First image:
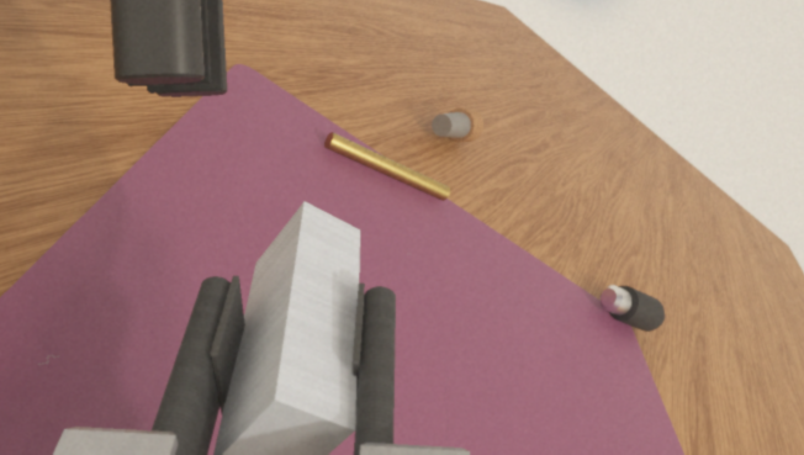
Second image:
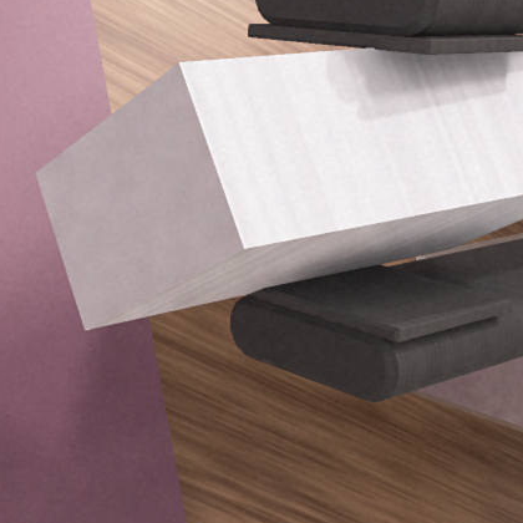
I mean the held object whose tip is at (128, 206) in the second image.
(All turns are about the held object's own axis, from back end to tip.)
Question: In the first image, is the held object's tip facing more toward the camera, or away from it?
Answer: Away
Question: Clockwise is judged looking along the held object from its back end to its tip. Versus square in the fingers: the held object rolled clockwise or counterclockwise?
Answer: Clockwise
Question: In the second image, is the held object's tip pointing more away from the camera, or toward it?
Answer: Toward
